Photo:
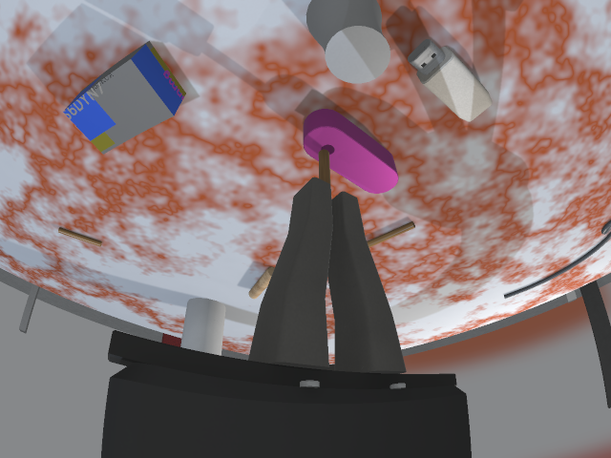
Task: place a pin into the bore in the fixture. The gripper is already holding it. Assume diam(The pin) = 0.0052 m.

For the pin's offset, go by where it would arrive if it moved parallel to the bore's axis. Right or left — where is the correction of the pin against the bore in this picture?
Right
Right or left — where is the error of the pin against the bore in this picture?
Left
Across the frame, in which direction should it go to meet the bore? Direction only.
right
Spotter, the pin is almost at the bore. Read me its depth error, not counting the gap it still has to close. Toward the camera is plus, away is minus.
-1.9 mm
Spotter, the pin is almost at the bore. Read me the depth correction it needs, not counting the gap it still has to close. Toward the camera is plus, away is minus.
+1.9 mm
